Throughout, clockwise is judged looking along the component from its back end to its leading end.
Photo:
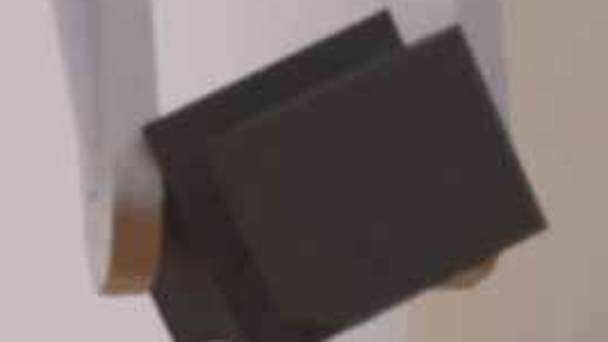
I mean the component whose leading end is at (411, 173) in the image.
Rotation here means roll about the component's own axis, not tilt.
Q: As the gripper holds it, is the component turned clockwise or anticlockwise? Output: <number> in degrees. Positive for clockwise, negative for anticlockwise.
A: 25

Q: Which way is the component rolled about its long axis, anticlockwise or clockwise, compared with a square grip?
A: Clockwise
